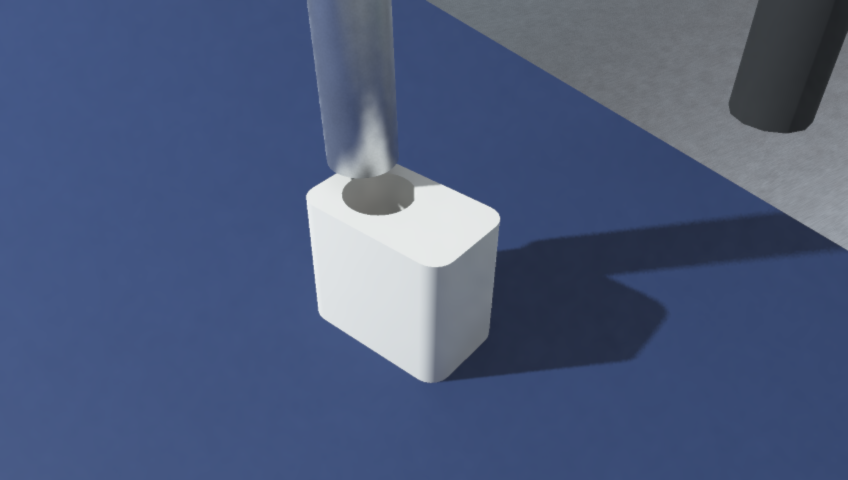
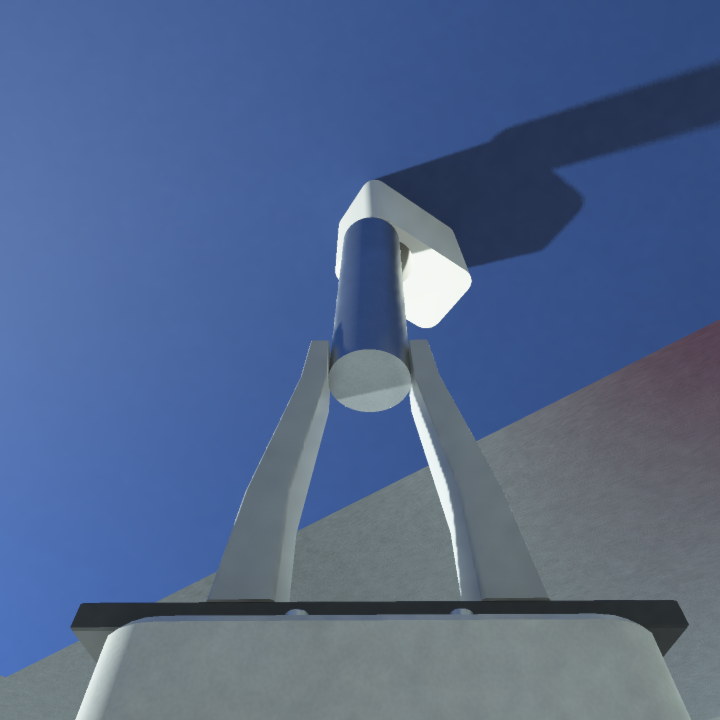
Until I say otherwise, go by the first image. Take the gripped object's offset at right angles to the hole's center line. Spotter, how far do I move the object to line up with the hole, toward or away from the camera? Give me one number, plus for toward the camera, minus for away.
+16.9 mm
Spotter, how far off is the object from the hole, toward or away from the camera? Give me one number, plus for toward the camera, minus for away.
-16.9 mm
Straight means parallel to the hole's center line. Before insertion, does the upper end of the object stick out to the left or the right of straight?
left
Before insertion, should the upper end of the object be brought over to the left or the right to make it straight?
right
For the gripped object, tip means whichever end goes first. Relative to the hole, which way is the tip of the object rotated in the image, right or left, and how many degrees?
Right, 2 degrees
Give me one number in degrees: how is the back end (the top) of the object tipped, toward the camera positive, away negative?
+2°
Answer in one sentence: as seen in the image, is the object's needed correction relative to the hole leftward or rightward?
Its needed correction is rightward.
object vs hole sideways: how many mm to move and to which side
6.2 mm, right
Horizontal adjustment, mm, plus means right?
6.2 mm
